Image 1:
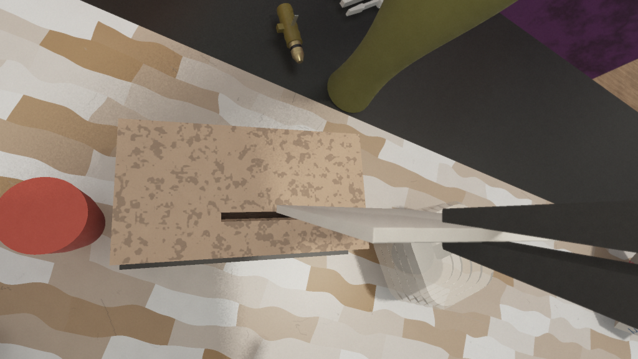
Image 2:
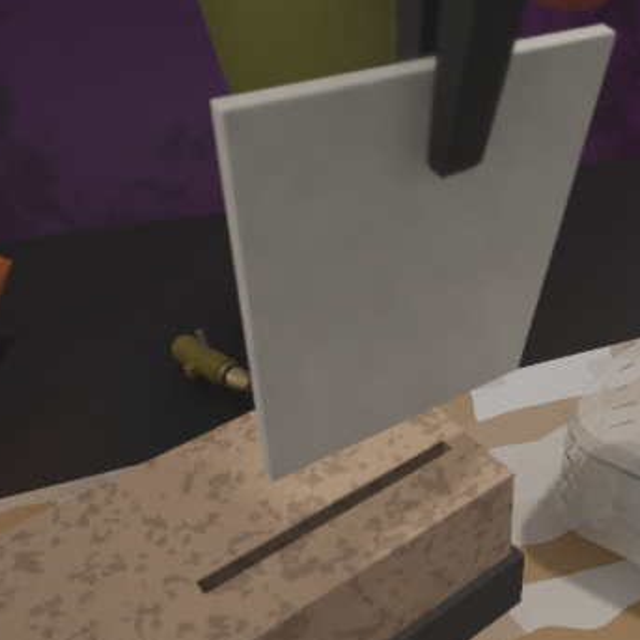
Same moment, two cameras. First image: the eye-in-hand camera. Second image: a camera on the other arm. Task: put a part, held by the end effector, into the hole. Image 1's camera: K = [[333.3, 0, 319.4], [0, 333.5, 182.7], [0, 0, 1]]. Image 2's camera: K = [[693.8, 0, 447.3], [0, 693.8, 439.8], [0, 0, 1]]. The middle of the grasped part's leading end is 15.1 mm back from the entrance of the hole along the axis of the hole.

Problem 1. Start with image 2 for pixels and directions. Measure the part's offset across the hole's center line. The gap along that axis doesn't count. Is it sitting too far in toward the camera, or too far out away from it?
Too far out away from it
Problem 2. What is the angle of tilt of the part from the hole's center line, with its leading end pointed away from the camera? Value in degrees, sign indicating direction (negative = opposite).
9
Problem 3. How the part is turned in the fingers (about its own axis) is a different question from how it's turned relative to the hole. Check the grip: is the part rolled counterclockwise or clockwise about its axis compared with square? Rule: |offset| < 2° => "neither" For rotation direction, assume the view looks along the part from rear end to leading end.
Clockwise
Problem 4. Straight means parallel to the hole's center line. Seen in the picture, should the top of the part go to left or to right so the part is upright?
left
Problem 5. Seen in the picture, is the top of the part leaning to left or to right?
right
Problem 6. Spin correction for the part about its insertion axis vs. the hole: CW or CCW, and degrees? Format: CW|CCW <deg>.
CCW 2
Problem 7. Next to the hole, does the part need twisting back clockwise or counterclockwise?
counterclockwise
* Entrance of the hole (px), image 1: (292, 215)
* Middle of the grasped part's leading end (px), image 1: (346, 210)
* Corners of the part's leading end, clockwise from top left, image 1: (276, 204), (406, 209), (405, 215), (276, 212)
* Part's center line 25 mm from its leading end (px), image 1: (379, 216)
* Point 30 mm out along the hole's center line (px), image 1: (315, 205)
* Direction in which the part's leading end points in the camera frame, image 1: [-0.38, 0.00, 0.93]
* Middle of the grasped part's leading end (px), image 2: (401, 416)
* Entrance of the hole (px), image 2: (334, 510)
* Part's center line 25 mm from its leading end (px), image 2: (412, 325)
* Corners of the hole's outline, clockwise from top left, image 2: (195, 581), (442, 439), (452, 448), (204, 594)
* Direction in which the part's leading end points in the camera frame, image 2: [-0.12, 0.61, 0.79]
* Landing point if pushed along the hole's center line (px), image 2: (407, 468)
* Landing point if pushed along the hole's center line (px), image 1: (332, 214)
